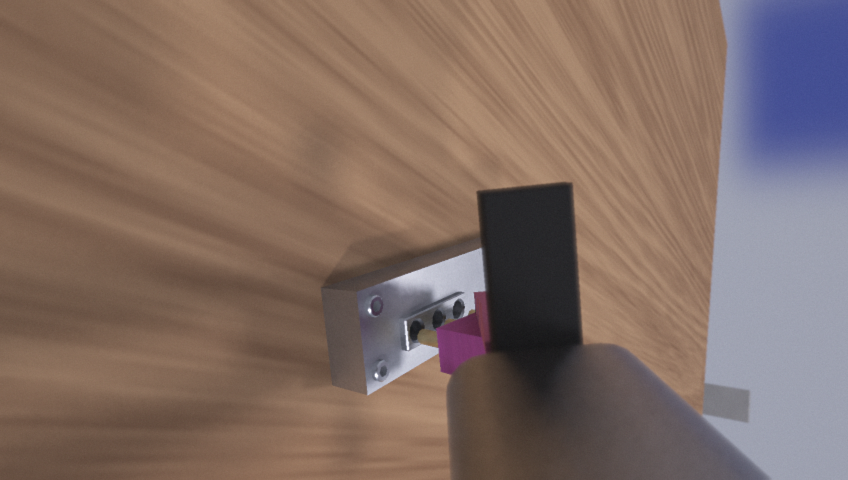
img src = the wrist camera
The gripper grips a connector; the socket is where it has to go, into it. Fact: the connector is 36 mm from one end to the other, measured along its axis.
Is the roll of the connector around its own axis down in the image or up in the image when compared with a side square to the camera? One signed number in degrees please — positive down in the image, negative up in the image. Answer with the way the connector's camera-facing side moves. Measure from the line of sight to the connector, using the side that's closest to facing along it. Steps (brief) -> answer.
Across its leading end, its midline runs from x=448, y=319 to x=449, y=332
Square to the camera, that would run from x=449, y=319 to x=447, y=332
So it's rolled about 23° down in the image
Answer: 23

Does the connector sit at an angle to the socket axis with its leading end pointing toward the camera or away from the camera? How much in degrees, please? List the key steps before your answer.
Leading end at x=448, y=325
10 mm back along its center line: x=472, y=330
If it were straight, that would be at x=474, y=329
The difference has a component of 2.3 px toward the camera
At about 1.63 px/mm, that's 2.3 / 1.63 = 1.4 mm
Its back end leans asin(1.4 / 10) = 8° that way, so its leading end points away from the camera
Answer: away, 8°

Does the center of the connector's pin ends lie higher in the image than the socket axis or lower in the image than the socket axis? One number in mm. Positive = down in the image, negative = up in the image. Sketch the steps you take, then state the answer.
Leading end at x=448, y=325, socket at x=439, y=319
Gap along the axis ≈ 3.5 mm
Pushed straight in, it lands at x=439, y=324
Its miss has a component of 4.7 px down in the image
Scale that way ≈ 3.05 px/mm
Offset = 4.7 / 3.05 = 1.5 mm
Answer: 1.5

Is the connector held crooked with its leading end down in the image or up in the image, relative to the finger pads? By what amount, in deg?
0°

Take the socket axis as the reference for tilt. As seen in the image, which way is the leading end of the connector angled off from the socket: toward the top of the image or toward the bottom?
top

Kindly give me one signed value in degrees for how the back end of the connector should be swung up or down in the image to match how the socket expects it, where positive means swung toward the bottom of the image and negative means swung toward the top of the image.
-2°

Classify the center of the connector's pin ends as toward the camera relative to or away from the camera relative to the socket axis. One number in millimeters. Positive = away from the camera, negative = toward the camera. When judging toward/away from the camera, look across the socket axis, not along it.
0.8

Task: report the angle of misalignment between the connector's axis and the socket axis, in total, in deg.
8°
